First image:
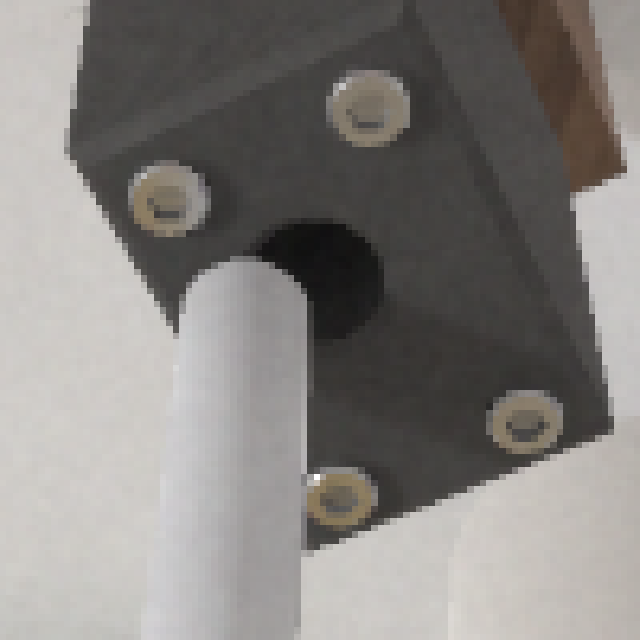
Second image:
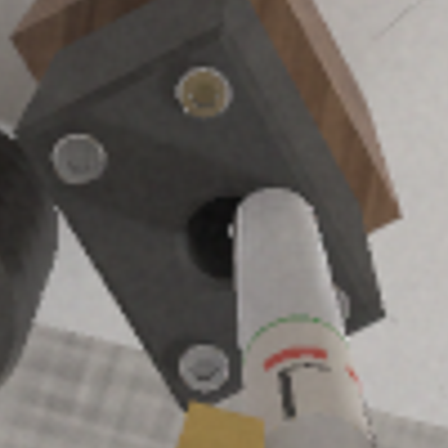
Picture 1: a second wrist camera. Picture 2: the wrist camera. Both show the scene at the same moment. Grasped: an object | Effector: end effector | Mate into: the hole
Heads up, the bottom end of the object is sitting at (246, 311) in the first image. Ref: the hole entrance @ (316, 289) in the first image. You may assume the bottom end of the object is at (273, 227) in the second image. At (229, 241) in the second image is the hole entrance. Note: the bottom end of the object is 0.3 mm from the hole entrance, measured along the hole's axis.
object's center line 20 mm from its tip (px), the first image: (234, 468)
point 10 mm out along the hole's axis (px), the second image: (228, 269)
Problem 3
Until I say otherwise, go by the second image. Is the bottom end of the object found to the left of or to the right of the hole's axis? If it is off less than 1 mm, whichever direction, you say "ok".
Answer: right
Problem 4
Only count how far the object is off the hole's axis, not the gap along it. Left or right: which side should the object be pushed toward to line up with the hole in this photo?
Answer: left
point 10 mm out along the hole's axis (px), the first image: (317, 361)
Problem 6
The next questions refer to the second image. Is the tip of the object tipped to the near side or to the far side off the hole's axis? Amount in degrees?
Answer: 1 deg to the far side
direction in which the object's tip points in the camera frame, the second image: [-0.12, -0.32, 0.94]
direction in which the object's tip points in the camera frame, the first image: [0.02, -0.67, 0.74]
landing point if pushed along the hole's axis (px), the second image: (273, 226)
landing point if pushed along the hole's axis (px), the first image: (246, 309)
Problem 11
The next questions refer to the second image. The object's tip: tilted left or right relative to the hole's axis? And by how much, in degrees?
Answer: 2 deg left
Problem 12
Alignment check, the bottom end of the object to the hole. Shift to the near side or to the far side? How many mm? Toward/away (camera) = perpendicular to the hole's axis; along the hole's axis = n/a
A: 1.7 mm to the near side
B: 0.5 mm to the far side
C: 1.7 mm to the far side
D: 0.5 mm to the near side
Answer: C
